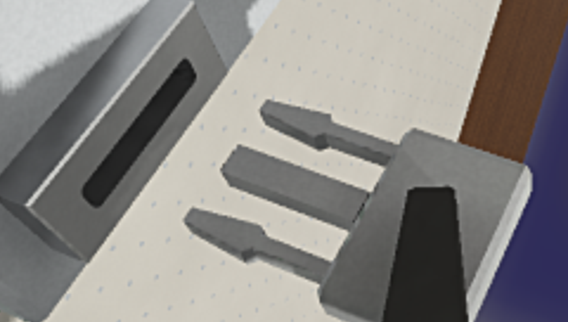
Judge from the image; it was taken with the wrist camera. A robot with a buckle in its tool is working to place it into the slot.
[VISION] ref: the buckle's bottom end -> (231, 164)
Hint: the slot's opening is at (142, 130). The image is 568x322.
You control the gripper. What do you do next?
It's lined up and straight, so guide it straight in.

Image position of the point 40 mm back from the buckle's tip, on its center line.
(481, 257)

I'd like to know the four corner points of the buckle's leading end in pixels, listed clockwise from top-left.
(267, 98), (274, 114), (192, 234), (182, 220)

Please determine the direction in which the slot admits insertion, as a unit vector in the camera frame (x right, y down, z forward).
[-0.93, -0.30, 0.23]

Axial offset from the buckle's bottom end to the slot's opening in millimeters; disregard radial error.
16.0 mm

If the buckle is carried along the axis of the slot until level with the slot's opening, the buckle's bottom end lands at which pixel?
(142, 131)
